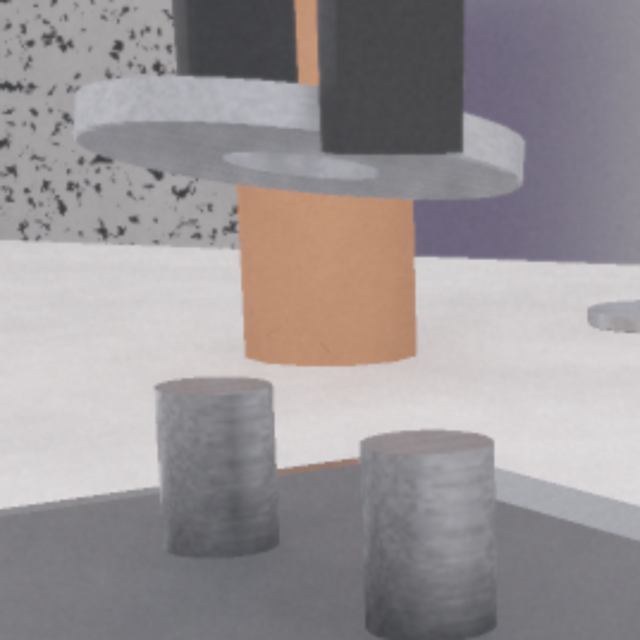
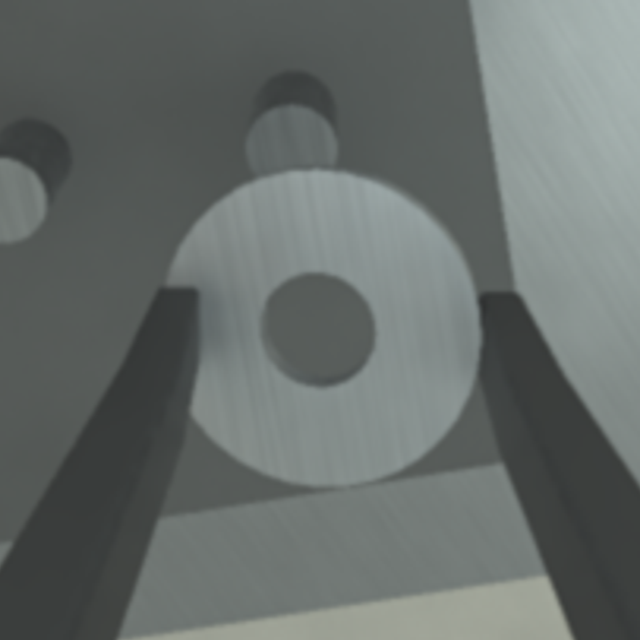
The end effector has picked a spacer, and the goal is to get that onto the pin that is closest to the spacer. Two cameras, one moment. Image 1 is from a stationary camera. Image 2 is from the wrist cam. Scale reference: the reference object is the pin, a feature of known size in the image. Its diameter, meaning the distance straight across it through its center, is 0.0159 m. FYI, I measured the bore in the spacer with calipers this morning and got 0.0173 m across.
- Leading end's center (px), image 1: [303, 165]
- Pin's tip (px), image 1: [427, 442]
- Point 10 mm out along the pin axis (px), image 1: [425, 359]
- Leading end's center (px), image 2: [321, 320]
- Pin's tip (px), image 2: [291, 149]
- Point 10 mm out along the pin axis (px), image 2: [290, 168]
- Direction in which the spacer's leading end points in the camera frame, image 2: [0.16, -0.09, 0.98]
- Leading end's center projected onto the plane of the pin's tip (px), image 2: [321, 234]
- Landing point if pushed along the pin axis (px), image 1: [315, 462]

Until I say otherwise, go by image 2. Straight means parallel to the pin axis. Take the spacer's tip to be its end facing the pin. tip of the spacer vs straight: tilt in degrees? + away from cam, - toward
+9°

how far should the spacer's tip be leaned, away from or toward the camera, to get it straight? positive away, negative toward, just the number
-9°

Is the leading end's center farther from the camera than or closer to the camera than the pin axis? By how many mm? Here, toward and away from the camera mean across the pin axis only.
Farther, 15.7 mm

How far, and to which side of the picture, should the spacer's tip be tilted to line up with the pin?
8° to the left

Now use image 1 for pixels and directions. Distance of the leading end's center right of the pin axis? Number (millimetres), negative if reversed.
-12.8
